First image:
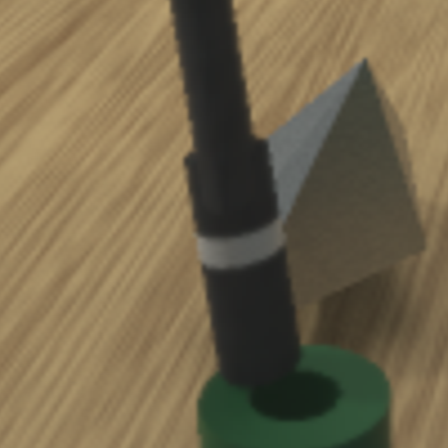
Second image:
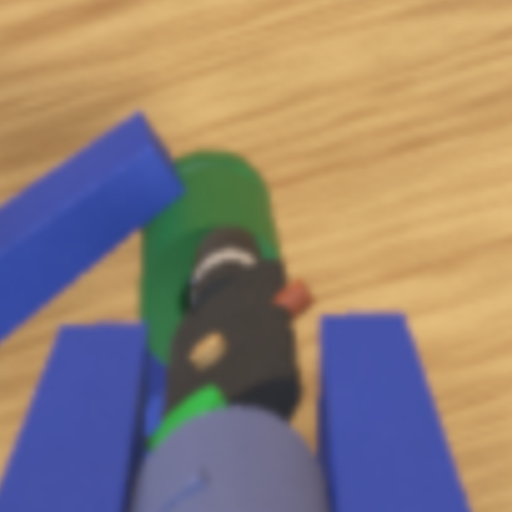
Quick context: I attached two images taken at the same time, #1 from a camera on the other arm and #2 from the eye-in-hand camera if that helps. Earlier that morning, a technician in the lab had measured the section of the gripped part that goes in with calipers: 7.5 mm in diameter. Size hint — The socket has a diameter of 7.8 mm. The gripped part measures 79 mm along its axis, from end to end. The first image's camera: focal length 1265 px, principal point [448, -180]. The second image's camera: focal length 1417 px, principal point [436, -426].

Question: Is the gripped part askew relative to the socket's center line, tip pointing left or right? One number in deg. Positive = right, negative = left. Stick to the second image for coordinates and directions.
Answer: 2
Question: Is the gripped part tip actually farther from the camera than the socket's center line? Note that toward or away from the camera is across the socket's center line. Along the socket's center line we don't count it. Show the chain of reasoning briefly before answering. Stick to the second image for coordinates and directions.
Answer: The second image: tip at [228, 259], socket at [214, 301]
The first image: tip at [261, 365], socket at [295, 394]
Let g be the gap along the axis, d the offset away from the second image's camera, and s the offset to the right in the second image
s ≈ 2.0 mm
In the second image it looks -3.9 mm out along the axis: 0.42 g + 0.91 d - 0.01 s = -3.9
In the first image it looks 2.6 mm out along the axis: 0.86 g - 0.24 d + 0.45 s = 2.6
Solving: g = 0.7 mm, d = -4.6 mm
=> No
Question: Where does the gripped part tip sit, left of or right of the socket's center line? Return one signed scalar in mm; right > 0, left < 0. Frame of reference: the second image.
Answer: 2.0
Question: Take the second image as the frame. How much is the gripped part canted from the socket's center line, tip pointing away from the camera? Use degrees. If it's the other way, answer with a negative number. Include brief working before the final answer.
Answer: If it were straight, the gripped part would be seen about 23° from end-on
It's seen about 15° from end-on
Its tail end leans 23 - 15 = 8° closer to the camera, so its tip points farther from the camera
=> 8
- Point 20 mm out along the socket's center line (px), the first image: [294, 174]
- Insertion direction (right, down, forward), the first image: [-0.01, 0.99, 0.11]
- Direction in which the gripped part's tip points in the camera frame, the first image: [0.14, 0.99, 0.09]
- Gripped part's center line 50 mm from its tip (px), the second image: [228, 443]
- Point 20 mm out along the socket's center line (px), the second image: [222, 395]
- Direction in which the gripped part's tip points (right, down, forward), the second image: [-0.14, 0.18, 0.97]
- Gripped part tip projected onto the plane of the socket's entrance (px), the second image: [228, 257]
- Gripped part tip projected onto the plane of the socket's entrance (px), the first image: [261, 372]
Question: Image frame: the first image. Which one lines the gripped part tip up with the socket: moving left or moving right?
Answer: Right
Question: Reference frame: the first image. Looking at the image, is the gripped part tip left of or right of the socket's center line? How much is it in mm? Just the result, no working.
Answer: Left, 3.0 mm
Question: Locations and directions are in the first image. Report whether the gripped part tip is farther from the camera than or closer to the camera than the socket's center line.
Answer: Farther
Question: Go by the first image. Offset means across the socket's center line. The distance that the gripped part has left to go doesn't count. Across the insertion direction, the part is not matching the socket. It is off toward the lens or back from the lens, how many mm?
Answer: Back from the lens, 3.9 mm.
